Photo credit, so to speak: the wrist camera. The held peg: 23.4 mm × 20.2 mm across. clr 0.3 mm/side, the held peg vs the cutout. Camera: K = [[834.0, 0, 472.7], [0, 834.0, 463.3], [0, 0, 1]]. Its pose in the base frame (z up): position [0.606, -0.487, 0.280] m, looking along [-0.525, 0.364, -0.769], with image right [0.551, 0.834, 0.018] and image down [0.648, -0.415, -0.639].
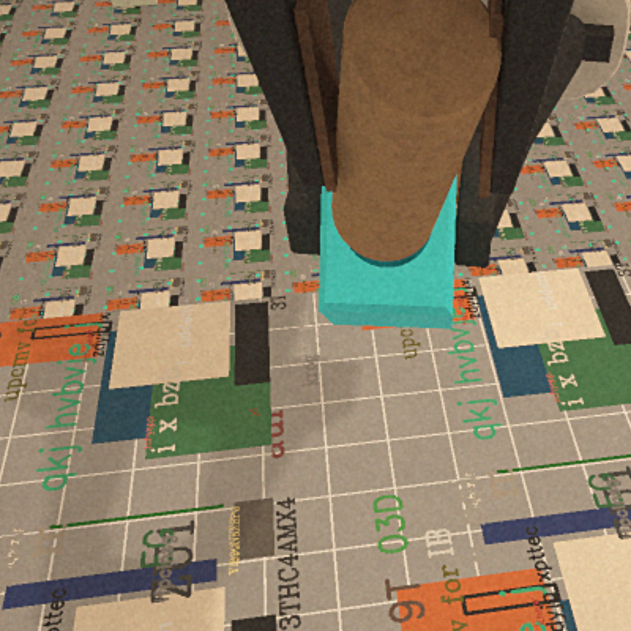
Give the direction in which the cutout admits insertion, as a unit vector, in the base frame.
[-0.56, 0.36, -0.74]
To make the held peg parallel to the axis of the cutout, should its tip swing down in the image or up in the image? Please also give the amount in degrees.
Up, 5.6 degrees
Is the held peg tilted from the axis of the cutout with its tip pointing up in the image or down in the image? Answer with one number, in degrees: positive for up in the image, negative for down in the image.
-5.6
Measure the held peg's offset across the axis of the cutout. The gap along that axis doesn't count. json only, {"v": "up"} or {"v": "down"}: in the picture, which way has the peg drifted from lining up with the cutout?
{"v": "down"}
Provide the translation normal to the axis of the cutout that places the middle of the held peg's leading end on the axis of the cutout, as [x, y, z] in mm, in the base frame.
[-3.7, 0.7, 3.2]
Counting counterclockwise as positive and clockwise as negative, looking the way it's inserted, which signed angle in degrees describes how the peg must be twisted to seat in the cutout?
-20.3°
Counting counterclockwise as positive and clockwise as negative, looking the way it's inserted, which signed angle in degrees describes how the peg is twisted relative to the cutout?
20.3°
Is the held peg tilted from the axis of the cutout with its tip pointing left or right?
Left
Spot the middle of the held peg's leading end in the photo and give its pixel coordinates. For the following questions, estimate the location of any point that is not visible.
(383, 211)
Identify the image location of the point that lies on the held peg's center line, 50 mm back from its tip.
(414, 80)
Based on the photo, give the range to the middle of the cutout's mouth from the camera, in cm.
19.9 cm
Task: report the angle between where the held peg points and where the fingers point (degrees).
21.1 degrees
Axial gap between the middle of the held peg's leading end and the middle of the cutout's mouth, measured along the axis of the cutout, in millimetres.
Can't tell exactly from nearly end-on: probably 12 to 33 mm. A look from the side would help.
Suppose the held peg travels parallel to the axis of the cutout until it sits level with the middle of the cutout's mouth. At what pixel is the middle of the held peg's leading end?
(393, 242)
